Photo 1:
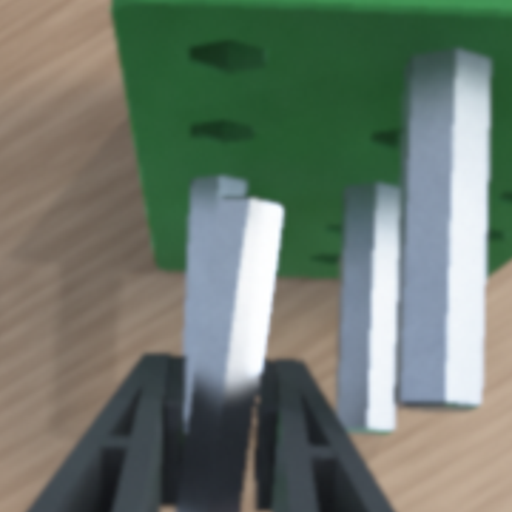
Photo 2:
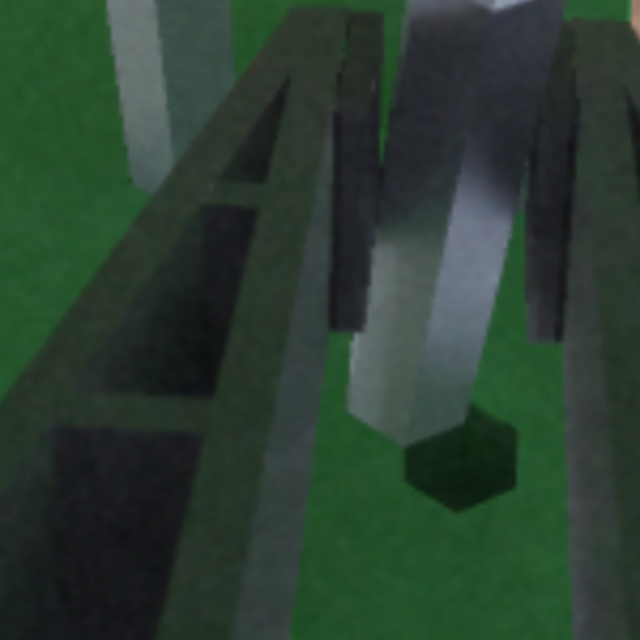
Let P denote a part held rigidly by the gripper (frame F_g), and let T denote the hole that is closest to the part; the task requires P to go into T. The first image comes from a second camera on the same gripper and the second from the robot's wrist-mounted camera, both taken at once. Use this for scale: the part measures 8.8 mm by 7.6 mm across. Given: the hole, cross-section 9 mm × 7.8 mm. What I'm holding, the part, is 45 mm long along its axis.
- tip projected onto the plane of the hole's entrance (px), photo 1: [253, 131]
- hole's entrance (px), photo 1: [222, 132]
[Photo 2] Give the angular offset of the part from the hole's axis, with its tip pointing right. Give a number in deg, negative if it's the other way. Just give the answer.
-5
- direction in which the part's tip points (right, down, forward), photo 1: [0.14, -0.99, 0.08]
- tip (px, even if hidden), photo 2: [406, 391]
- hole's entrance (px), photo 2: [460, 454]
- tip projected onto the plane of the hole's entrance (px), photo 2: [405, 457]
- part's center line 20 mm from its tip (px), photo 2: [441, 217]
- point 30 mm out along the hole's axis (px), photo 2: [475, 200]
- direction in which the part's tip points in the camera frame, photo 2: [-0.08, 0.60, 0.79]
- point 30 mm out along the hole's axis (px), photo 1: [210, 378]
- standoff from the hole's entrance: 8.9 mm
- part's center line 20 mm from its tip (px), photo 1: [227, 368]
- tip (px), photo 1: [250, 204]
